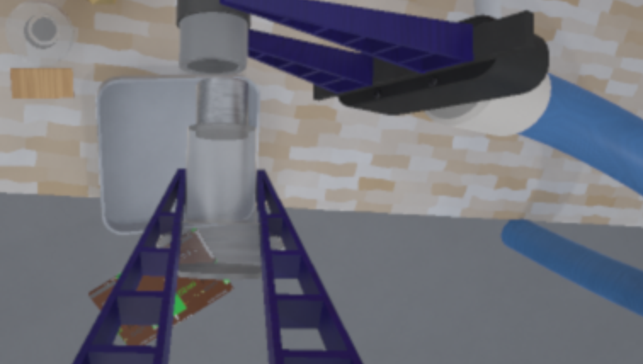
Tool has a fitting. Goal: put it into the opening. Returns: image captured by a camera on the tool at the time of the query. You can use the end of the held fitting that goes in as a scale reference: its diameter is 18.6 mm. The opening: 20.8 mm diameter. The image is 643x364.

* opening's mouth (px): [212, 67]
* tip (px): [222, 83]
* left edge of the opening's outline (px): [186, 67]
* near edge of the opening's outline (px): [212, 60]
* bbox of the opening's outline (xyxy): [186, 60, 238, 74]
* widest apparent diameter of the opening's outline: 52 px
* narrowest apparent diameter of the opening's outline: 14 px
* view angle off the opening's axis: 74°
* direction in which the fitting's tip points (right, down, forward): [0.02, -0.99, 0.11]
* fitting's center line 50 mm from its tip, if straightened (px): [220, 223]
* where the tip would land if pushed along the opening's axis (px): [223, 54]
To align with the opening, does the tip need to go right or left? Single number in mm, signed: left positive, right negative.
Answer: 3.8
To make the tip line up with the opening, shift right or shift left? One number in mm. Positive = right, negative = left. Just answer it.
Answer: -3.8
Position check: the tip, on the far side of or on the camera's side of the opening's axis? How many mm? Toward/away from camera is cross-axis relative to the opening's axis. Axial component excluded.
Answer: Unclear from this view: probably between 20.0 mm to the camera's side and 9.0 mm to the camera's side. A closer look or another angle would help.
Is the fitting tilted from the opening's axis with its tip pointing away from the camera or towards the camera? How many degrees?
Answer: 0°
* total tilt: 0°
